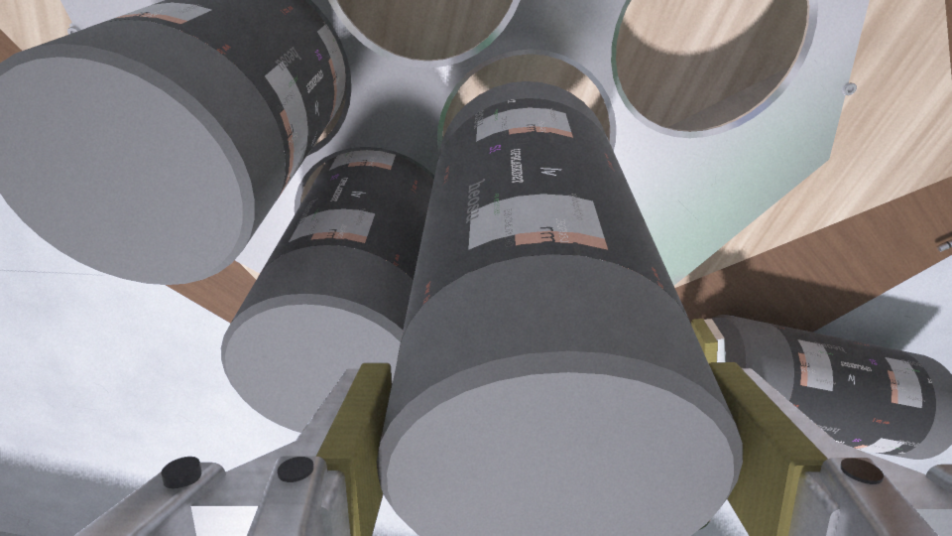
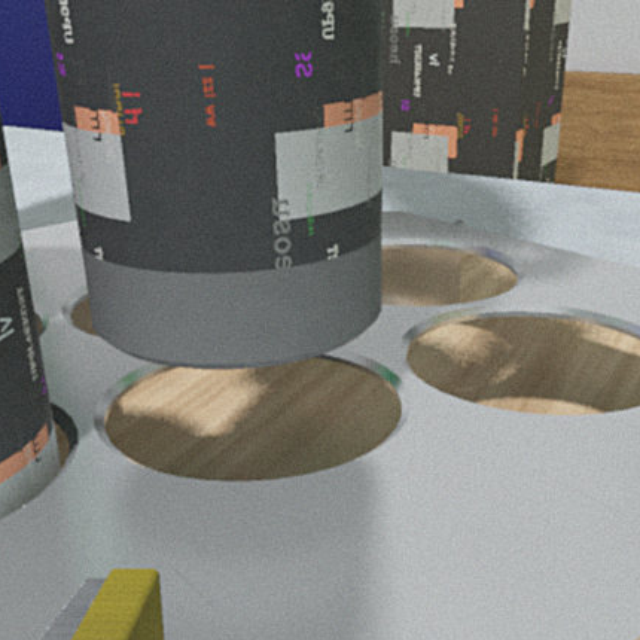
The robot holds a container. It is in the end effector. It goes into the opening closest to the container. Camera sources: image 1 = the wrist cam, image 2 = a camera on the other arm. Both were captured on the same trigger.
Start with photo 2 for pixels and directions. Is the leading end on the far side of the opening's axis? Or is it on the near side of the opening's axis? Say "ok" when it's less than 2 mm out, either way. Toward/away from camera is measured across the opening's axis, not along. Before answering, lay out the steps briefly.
Photo 2: leading end at [239, 315], opening at [254, 400]
Photo 1: leading end at [523, 164], opening at [526, 142]
Let g be the gap along the axis, d the offset away from photo 2's camera, and s the offset to the right in photo 2
s ≈ -2.1 mm
In photo 2 it looks 17.9 mm out along the axis: 0.9 g + 0.44 d = 17.9
In photo 1 it looks 7.4 mm out along the axis: 0.39 g - 0.92 d - 0.09 s = 7.4
Solving: g = 19.6 mm, d = 0.5 mm
Answer: ok
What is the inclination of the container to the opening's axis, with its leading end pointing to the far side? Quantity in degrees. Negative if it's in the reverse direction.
0
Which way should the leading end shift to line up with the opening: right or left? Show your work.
Leading end at [239, 315], opening at [254, 400]
Gap along the axis ≈ 19.7 mm
Pushed straight in, it lands at [244, 399]
Its miss has a component of 9.7 px left
Scale that way ≈ 4.57 px/mm
Offset = 9.7 / 4.57 = 2.1 mm
Answer: right
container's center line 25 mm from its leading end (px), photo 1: [526, 198]
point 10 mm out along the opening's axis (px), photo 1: [527, 153]
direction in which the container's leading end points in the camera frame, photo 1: [0.02, -0.57, 0.82]
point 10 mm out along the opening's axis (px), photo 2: [252, 358]
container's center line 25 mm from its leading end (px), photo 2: [231, 196]
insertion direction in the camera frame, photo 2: [0.01, 0.90, 0.44]
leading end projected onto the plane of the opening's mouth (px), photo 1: [520, 142]
